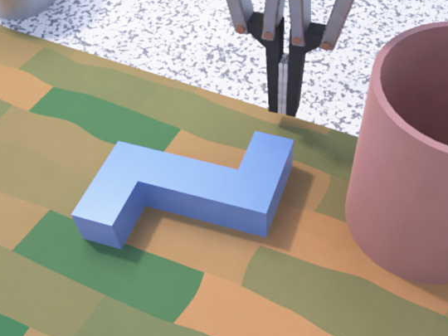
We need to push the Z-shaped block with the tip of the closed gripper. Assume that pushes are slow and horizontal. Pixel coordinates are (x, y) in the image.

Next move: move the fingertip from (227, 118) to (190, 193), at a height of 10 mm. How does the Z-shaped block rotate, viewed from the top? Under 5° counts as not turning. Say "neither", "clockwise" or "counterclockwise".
neither
